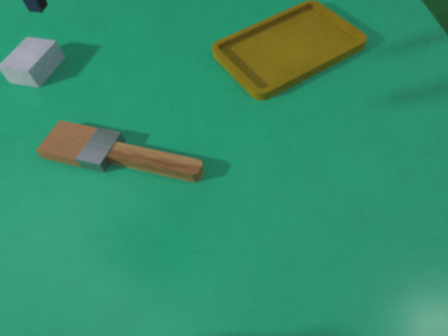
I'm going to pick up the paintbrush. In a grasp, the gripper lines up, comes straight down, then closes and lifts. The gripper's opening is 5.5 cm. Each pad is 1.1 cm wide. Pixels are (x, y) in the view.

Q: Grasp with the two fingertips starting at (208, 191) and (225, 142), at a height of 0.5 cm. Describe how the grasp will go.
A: The fingers miss it, and close on air.
